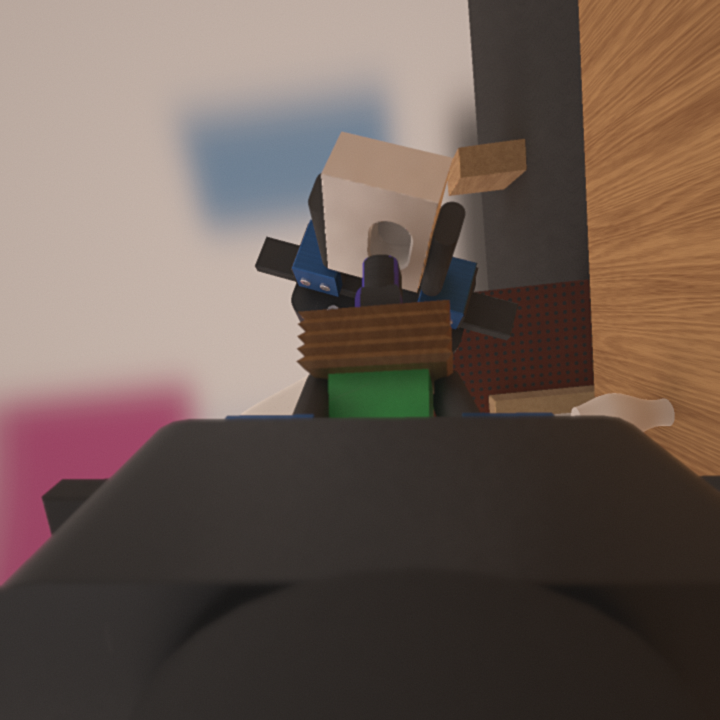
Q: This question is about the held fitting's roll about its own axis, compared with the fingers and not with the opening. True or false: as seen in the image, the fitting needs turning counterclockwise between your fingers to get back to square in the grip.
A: False
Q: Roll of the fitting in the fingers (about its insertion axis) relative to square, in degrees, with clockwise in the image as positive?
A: -9°
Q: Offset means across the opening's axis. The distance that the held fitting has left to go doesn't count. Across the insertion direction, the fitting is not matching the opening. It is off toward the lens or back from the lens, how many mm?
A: Back from the lens, 5 mm.
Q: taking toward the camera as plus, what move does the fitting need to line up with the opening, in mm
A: +5 mm
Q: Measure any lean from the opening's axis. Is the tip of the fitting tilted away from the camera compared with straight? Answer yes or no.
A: no
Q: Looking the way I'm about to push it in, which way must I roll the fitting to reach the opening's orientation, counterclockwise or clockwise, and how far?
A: Clockwise, 11°.
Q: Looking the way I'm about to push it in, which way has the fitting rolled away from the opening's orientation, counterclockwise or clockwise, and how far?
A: Counterclockwise, 11°.
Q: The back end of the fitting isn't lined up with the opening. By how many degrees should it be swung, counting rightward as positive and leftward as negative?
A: -19°
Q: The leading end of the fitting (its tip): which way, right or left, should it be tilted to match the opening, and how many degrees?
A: Right, 19°
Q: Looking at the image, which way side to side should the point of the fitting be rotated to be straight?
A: Right
